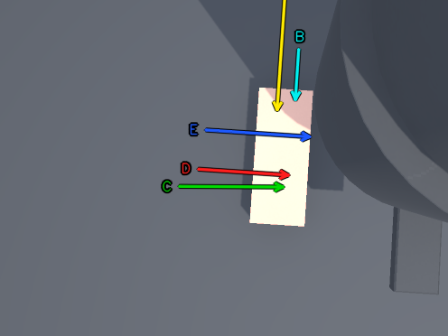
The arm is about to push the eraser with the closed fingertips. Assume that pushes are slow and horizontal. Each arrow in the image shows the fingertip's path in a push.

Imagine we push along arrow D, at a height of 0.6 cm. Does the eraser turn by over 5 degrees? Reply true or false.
true
